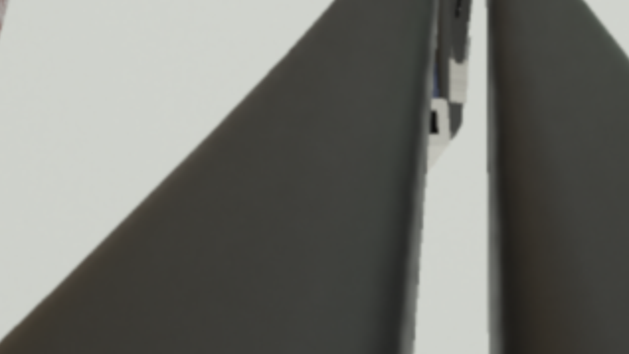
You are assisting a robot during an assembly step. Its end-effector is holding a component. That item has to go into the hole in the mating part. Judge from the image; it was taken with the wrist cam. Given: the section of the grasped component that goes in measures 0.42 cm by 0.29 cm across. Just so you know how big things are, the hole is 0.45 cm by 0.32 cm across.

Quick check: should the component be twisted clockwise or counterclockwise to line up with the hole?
counterclockwise

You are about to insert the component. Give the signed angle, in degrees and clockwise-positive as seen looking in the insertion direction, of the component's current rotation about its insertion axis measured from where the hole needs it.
+11°

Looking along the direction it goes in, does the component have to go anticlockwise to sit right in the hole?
Yes

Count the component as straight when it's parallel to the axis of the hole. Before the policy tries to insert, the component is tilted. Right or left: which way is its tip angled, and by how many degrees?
Right, 15 degrees

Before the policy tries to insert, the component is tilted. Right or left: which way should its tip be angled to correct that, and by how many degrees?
Left, 15 degrees

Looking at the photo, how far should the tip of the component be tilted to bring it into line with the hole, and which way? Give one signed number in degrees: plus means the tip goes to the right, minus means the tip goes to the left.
-15°

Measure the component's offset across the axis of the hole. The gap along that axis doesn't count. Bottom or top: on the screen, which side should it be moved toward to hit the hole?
top
